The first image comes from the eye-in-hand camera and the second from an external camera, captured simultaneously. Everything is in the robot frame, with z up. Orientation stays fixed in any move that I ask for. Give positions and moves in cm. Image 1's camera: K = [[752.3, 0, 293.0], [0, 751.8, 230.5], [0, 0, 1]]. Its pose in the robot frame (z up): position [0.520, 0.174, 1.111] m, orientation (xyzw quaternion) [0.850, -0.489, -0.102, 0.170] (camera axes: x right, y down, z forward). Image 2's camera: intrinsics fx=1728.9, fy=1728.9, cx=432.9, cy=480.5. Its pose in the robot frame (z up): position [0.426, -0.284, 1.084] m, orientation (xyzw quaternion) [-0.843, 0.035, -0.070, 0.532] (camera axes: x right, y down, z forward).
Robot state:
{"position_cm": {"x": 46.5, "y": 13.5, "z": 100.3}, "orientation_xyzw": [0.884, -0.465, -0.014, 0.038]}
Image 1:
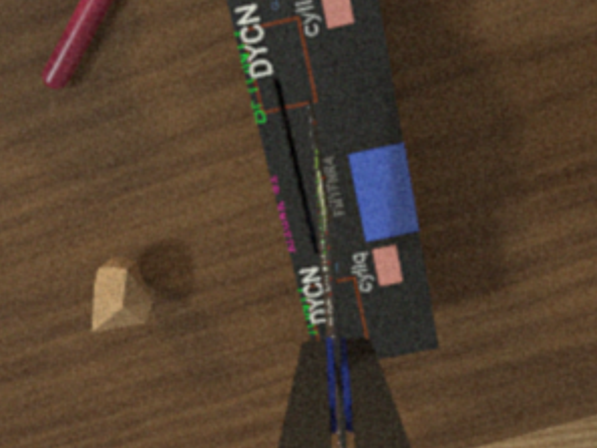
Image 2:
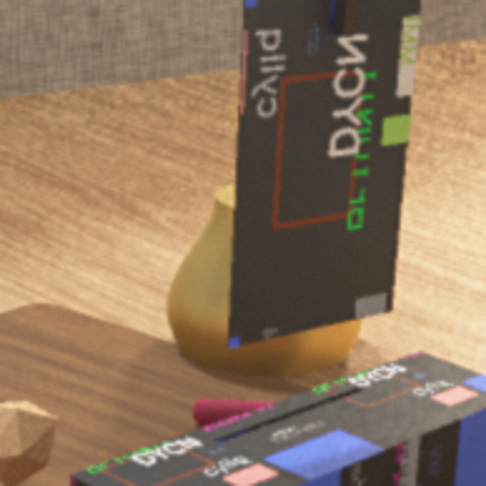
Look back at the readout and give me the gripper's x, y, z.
{"x": 46.5, "y": 13.5, "z": 100.3}
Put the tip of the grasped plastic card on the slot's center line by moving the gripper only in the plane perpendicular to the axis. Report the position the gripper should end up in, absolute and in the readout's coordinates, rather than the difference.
{"x": 46.1, "y": 13.8, "z": 100.3}
